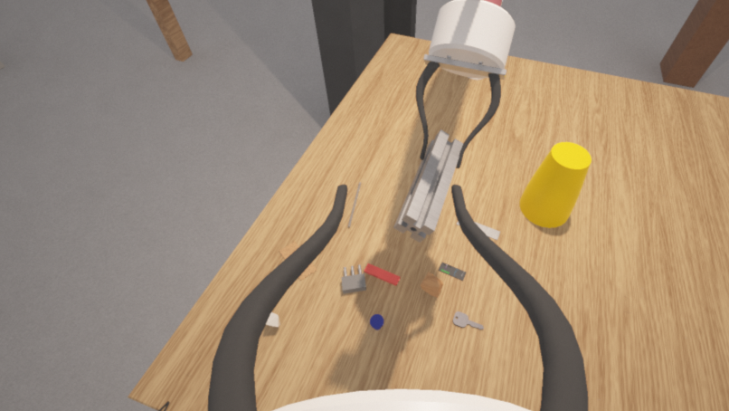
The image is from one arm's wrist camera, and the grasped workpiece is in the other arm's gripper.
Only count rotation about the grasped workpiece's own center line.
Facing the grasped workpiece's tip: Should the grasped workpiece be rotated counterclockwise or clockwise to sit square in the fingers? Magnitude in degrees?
counterclockwise, 25°
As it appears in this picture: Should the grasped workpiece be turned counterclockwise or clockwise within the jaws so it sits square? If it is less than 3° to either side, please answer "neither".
counterclockwise
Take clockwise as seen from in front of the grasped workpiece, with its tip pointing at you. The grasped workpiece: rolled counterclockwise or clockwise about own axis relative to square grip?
clockwise
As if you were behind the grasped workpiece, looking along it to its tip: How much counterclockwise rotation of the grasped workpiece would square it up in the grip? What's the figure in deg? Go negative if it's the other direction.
-25
